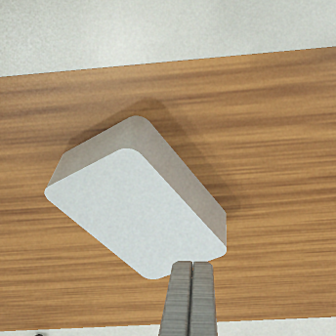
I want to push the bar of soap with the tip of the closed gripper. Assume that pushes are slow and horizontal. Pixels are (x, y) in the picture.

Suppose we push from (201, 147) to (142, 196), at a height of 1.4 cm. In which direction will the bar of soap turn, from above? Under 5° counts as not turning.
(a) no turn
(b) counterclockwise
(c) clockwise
b
